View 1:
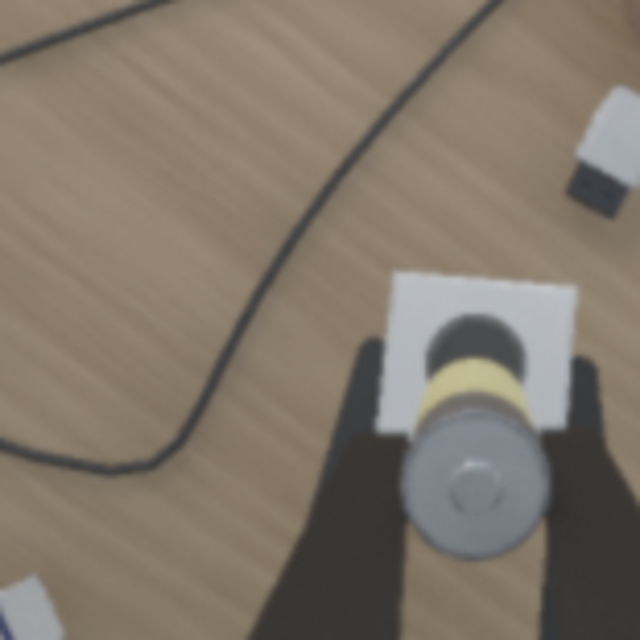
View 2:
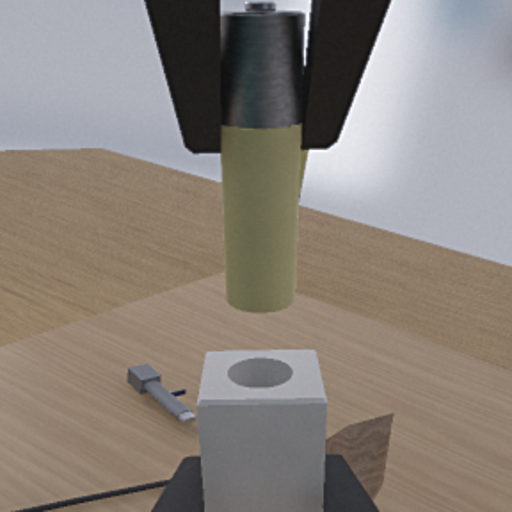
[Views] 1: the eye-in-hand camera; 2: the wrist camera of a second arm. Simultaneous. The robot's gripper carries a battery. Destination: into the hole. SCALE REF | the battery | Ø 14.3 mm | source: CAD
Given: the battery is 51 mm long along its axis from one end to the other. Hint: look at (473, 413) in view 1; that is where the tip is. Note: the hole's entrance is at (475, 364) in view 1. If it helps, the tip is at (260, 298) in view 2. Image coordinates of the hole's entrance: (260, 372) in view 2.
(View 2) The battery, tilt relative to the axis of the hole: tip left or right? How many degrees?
1° left

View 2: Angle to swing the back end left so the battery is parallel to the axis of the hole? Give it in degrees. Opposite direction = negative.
1

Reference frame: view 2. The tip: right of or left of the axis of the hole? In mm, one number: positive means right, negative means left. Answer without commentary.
0.3

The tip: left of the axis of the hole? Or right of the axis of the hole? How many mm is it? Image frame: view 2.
0.3 mm right

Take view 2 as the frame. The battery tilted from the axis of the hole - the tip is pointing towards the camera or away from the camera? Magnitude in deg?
6° away

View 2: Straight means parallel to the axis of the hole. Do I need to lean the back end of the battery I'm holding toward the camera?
No.

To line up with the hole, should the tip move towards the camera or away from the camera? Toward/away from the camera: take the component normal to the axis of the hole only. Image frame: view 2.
Away

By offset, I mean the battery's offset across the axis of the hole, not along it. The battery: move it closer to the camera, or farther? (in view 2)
Farther
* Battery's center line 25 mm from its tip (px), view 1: (474, 443)
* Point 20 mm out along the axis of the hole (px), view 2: (258, 289)
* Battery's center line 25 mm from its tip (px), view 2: (260, 173)
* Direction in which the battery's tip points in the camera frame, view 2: [0.01, 0.84, 0.55]
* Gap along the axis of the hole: 20.4 mm
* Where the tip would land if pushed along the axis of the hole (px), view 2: (262, 385)
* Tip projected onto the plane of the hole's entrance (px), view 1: (474, 409)
